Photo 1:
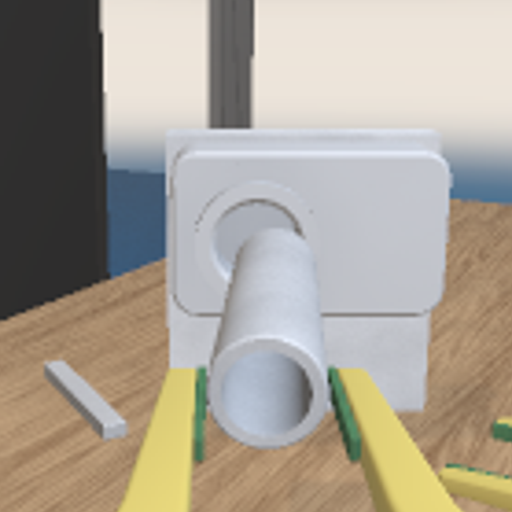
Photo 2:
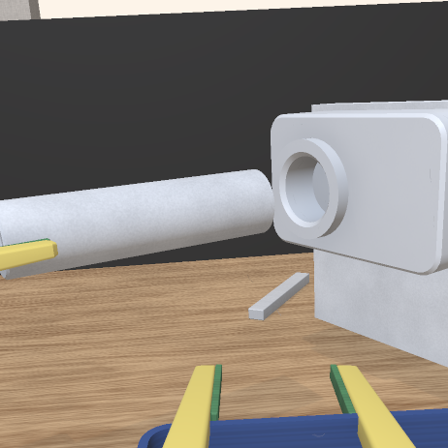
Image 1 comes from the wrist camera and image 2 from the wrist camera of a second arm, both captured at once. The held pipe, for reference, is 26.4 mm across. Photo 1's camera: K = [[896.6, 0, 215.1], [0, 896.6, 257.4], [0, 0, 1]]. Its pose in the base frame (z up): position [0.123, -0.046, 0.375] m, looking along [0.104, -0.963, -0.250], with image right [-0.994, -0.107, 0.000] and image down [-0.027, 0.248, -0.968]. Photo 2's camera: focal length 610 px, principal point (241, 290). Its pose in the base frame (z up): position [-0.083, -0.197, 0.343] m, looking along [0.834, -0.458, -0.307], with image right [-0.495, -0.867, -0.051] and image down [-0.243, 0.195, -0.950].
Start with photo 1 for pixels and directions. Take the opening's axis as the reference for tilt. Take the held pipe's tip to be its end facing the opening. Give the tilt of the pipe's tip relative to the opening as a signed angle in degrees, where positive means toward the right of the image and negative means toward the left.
+5°
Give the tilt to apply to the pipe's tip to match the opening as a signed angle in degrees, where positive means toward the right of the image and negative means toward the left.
-5°
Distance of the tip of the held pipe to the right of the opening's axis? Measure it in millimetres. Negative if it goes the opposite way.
4.5
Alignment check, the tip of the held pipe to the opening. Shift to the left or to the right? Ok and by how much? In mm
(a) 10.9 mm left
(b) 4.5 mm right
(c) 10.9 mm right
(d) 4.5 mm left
d
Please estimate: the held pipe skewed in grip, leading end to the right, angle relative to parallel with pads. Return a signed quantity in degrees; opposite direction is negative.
5
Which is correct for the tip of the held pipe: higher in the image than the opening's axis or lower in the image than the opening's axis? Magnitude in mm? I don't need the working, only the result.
0.4 mm lower
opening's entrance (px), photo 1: (257, 245)
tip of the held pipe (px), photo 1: (275, 268)
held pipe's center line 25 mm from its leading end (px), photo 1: (273, 290)
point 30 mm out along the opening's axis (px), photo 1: (261, 267)
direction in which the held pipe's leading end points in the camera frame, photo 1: [0.08, -0.25, 0.97]
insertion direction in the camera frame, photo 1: [0.00, -0.25, 0.97]
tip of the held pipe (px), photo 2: (256, 201)
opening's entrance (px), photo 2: (303, 190)
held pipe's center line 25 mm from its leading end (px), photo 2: (203, 209)
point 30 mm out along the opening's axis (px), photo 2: (249, 199)
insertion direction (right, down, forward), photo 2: [0.81, -0.22, 0.55]
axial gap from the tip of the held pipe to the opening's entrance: 29.5 mm
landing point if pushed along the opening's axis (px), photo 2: (310, 192)
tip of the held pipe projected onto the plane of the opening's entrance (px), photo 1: (269, 246)
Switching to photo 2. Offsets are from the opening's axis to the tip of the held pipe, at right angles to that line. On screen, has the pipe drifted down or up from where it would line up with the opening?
Down
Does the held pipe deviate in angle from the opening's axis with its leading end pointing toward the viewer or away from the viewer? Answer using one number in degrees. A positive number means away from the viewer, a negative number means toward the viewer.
-5
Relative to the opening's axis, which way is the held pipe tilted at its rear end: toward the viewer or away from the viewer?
away
